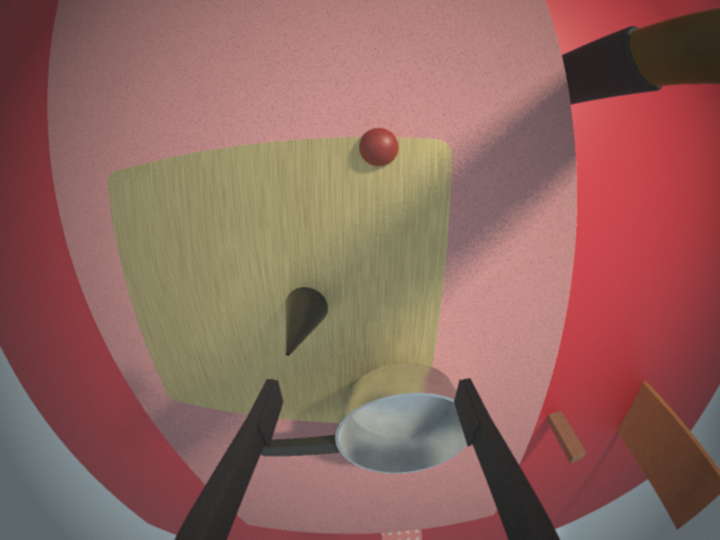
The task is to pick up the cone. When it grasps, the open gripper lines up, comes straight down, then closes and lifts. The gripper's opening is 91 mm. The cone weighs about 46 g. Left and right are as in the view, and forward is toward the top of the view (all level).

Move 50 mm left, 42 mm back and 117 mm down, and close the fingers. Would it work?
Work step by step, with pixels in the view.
Open fingertips: [268, 333] and [363, 336]
Their height above the table: 44 mm
Way in: clear.
The fingers overlap it by 39 mm from their tips.
Width at the pads: 23 mm
Once gripped, the pads press on it about 15° from head-on.
Weight: about 46 g
Center of mass: [302, 317], 4 mm horizontally from the middle of where it's gripped
The pads can hold that.
Answer: Yes

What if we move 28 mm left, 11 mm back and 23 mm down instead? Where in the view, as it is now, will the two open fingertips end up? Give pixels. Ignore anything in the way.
[249, 375] and [397, 380]

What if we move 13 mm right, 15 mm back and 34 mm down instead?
[317, 372] and [458, 369]

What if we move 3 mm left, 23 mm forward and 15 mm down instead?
[276, 338] and [451, 338]

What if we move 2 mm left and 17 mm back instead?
[282, 412] and [446, 412]
